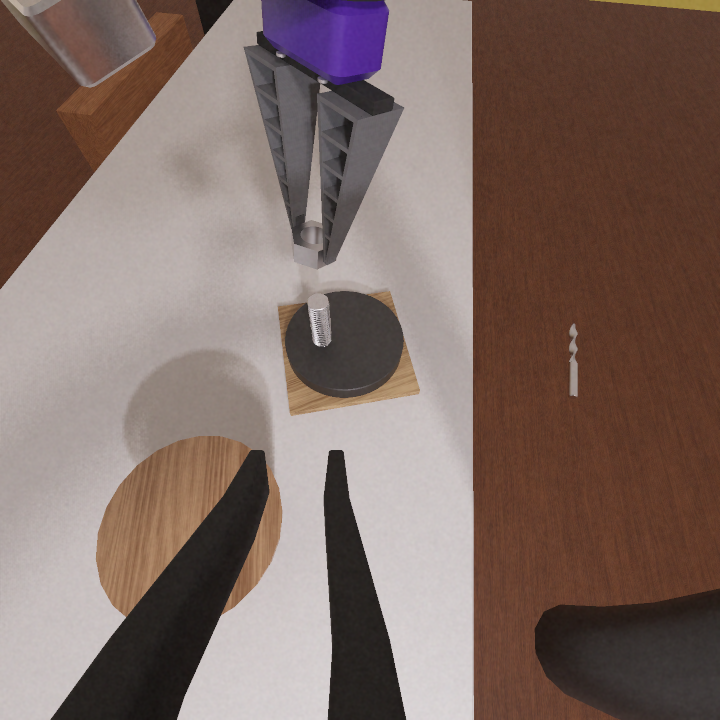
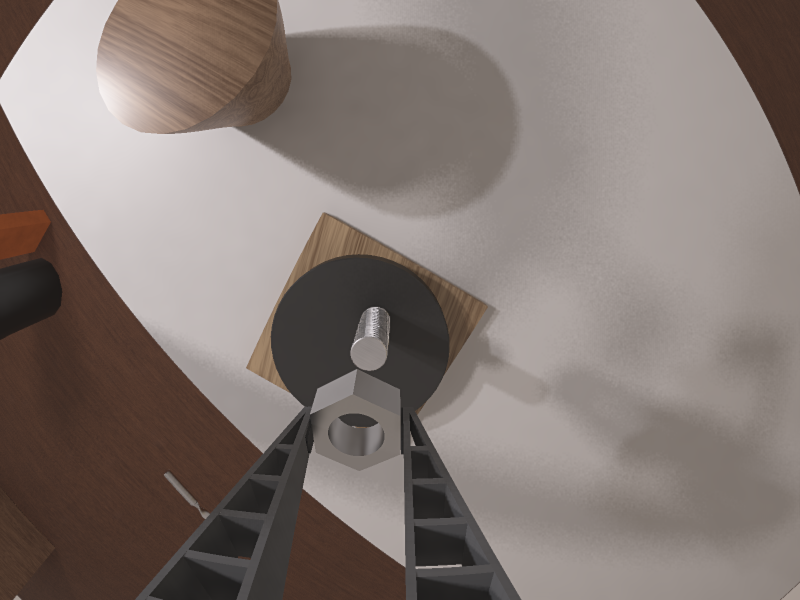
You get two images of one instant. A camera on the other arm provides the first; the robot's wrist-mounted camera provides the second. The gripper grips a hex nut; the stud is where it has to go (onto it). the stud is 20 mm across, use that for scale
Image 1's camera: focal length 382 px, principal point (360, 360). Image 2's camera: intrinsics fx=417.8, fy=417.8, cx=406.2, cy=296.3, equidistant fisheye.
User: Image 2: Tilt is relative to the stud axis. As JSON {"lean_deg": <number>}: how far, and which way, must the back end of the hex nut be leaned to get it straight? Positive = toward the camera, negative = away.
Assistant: {"lean_deg": 7.9}

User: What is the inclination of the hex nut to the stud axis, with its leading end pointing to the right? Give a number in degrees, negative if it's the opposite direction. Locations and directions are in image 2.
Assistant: -1.9
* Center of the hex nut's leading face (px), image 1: (313, 253)
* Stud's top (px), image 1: (318, 301)
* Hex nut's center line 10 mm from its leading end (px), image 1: (314, 243)
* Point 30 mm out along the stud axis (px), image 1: (315, 278)
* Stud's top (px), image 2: (368, 354)
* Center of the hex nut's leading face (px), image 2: (359, 408)
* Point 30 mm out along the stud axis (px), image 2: (363, 378)
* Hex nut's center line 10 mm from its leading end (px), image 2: (357, 423)
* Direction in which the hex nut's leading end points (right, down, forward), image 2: [-0.02, -0.36, 0.93]
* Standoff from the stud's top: 56.7 mm
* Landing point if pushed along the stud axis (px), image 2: (369, 356)
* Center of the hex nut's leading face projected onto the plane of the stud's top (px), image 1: (318, 300)
